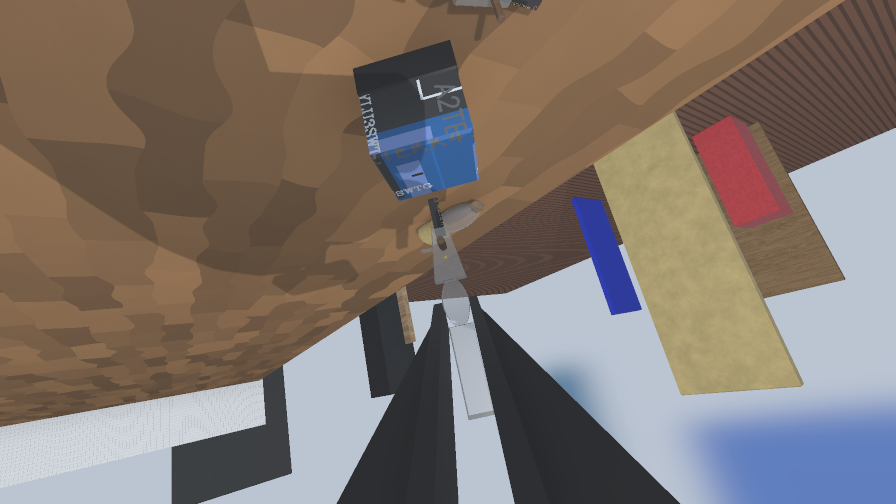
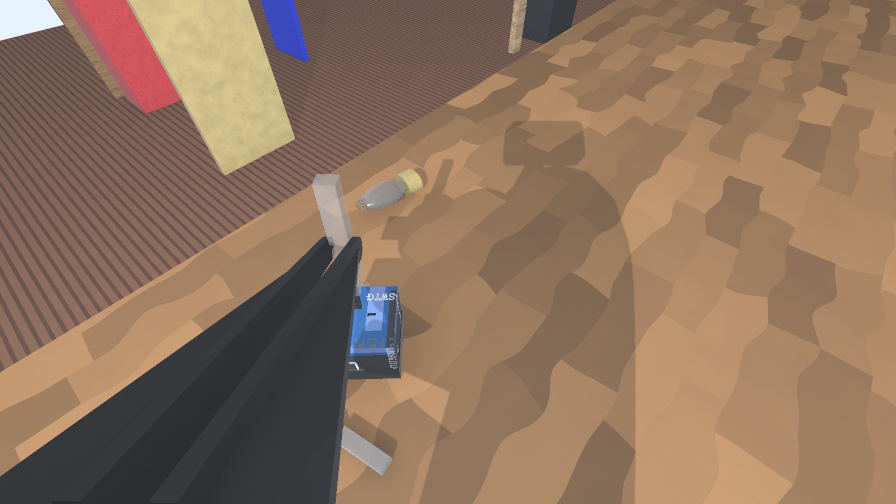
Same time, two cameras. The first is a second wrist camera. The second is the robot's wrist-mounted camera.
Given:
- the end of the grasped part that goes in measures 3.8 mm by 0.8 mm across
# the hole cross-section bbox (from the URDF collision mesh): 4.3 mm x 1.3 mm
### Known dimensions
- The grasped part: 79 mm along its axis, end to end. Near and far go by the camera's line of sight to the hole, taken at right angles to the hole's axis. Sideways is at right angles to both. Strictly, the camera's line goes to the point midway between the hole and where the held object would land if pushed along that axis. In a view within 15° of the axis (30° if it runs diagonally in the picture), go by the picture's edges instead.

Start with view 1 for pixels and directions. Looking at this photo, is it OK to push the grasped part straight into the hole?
No. Tilt the grasped part's rear end 5° to the near side, pivoting on its tip. Turn it 2° counterclockwise, as seen from its rear end. Shift the grasped part 3.7 mm left and 5.4 mm to the far side. Then push it straight in.

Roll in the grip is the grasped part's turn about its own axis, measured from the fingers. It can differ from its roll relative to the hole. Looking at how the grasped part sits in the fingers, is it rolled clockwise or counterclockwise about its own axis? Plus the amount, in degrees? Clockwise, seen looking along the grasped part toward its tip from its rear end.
Can't tell exactly from this view: probably between 35° clockwise and 4° counterclockwise. A closer look or another angle would help.
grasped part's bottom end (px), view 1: [432, 198]
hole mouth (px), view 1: [417, 174]
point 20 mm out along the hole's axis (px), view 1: [427, 219]
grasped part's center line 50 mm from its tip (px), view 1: [462, 329]
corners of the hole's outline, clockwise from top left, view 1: [412, 175], [422, 172], [423, 174], [412, 176]
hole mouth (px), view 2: [371, 314]
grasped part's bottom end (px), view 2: [358, 308]
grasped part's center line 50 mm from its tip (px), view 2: [340, 237]
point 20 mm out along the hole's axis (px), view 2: [365, 293]
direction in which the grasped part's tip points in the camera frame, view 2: [0.00, 0.71, 0.71]
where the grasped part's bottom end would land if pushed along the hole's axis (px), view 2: [363, 322]
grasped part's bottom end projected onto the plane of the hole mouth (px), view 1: [425, 165]

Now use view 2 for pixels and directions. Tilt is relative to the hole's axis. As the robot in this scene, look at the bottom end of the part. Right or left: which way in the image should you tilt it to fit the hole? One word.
right

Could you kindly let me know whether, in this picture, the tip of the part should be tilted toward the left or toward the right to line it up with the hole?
The tip should be tilted toward the right.
